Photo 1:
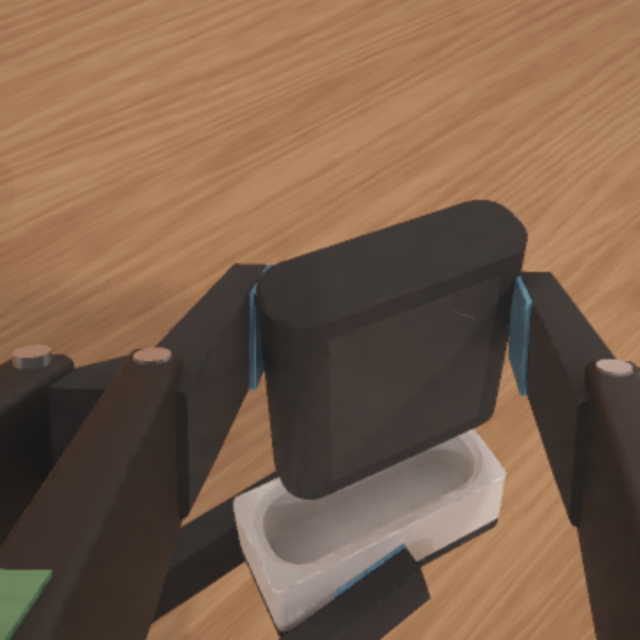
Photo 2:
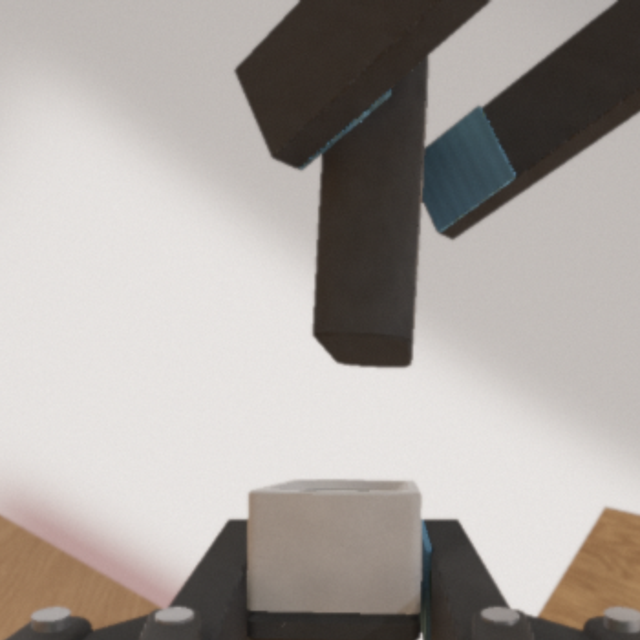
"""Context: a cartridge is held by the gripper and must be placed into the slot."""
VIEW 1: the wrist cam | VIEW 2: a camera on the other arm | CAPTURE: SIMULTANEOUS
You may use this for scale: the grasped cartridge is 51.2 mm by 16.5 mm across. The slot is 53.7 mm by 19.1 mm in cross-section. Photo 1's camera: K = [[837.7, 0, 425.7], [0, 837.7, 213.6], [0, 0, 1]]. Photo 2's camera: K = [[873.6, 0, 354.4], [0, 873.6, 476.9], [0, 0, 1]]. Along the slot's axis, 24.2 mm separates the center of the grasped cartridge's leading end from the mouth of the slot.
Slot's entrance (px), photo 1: [372, 486]
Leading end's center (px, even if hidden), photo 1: [388, 431]
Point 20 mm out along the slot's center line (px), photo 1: [372, 435]
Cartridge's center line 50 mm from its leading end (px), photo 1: [397, 270]
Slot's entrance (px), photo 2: [346, 484]
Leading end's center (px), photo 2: [367, 354]
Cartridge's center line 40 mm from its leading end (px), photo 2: [379, 138]
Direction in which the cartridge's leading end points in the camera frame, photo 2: [-0.06, 1.00, 0.03]
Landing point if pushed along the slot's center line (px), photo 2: [366, 484]
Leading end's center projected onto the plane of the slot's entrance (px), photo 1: [387, 493]

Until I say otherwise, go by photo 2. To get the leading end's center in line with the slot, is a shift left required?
Yes

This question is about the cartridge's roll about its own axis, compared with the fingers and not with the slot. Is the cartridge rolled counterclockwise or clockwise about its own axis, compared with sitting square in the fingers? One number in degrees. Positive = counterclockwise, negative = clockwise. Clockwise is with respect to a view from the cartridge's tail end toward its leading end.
29

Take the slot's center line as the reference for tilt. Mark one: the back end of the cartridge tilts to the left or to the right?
right

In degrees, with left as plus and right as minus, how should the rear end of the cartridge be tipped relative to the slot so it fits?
+3°

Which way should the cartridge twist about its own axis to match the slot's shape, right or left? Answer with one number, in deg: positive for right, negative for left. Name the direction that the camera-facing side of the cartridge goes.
1

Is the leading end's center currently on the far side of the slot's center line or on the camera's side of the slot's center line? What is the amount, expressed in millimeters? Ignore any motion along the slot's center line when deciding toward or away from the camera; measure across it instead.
Far side, 2.1 mm

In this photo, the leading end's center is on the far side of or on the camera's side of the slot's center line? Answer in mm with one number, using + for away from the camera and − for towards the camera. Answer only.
2.1

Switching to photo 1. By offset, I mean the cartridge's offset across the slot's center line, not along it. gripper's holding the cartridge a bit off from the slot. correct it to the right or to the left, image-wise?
to the left

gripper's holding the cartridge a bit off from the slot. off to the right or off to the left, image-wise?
to the right
